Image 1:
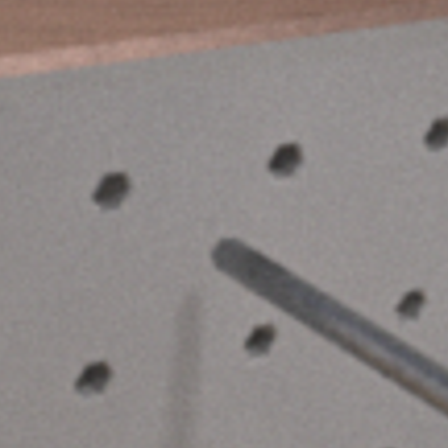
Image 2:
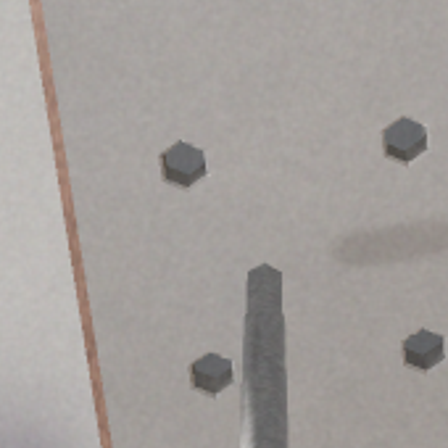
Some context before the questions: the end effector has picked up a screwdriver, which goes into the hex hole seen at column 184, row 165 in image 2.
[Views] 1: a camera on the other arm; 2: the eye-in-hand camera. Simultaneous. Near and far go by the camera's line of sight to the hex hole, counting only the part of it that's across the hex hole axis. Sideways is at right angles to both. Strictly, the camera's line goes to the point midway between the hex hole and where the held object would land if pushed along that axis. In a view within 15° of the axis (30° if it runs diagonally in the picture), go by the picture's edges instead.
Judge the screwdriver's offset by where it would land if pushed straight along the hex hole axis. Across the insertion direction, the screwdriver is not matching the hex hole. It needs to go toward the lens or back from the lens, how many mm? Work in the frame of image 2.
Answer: Toward the lens, 9.5 mm.

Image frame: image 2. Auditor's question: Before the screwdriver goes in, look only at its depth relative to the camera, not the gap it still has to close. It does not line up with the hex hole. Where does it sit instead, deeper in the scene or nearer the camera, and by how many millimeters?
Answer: Deeper in the scene, 9.5 mm

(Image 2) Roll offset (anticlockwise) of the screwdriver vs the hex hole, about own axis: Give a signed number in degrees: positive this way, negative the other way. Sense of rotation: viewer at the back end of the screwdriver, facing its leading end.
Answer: -6.6
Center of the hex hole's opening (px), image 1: (286, 163)
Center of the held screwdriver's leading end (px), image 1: (223, 251)
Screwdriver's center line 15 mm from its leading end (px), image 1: (318, 310)
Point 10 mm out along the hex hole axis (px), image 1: (349, 198)
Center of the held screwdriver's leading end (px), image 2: (264, 280)
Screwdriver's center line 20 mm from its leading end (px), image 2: (264, 368)
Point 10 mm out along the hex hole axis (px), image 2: (181, 198)
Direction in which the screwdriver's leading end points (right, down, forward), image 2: [-0.03, -0.36, 0.93]
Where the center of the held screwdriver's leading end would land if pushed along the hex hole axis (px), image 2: (263, 263)
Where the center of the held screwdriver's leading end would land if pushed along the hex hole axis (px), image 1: (196, 234)

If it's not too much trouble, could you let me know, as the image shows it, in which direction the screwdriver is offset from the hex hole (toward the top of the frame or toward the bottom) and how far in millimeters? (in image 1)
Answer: Toward the bottom of the frame, 10.9 mm

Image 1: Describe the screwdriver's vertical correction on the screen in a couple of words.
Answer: Move it up
